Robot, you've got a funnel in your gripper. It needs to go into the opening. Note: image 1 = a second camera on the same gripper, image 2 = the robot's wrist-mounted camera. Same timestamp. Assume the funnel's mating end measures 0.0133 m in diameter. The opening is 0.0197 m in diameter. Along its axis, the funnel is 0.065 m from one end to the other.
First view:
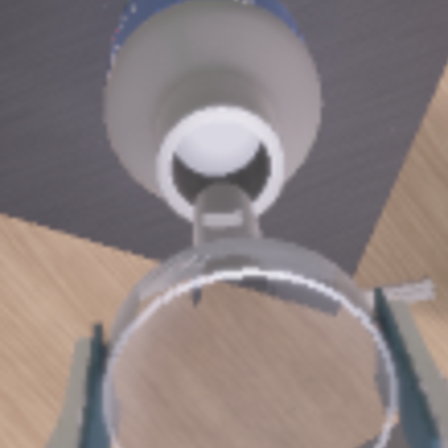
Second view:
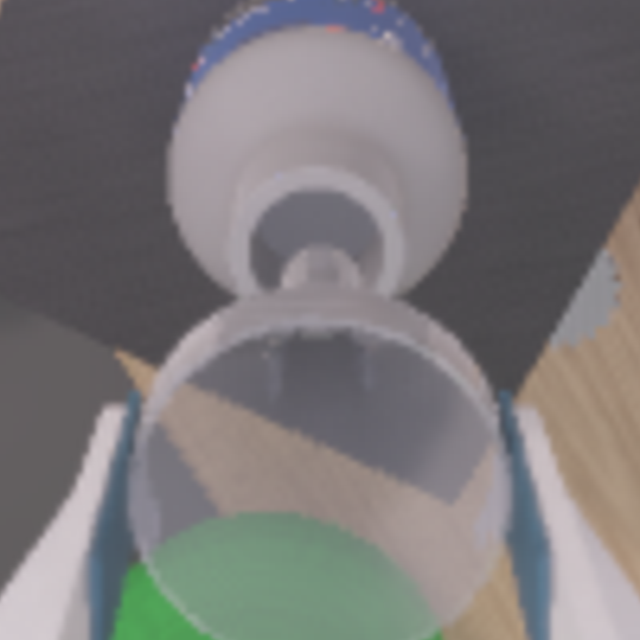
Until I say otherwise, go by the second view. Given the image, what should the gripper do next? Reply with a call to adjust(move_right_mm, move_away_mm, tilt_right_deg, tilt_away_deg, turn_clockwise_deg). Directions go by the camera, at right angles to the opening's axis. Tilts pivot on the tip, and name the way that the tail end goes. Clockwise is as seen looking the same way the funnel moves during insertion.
adjust(-0.7, 1.6, 0, 0, 0)
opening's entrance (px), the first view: x=220, y=168
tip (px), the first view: x=222, y=210
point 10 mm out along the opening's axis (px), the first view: x=223, y=186
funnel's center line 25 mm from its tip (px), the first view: x=230, y=269
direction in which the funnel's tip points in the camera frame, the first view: [0.03, -0.38, 0.92]
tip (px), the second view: x=321, y=283
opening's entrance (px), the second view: x=316, y=253
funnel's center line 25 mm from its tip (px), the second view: x=320, y=351
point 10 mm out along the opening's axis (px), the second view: x=316, y=276
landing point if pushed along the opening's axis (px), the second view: x=321, y=243
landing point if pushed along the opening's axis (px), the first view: x=218, y=176
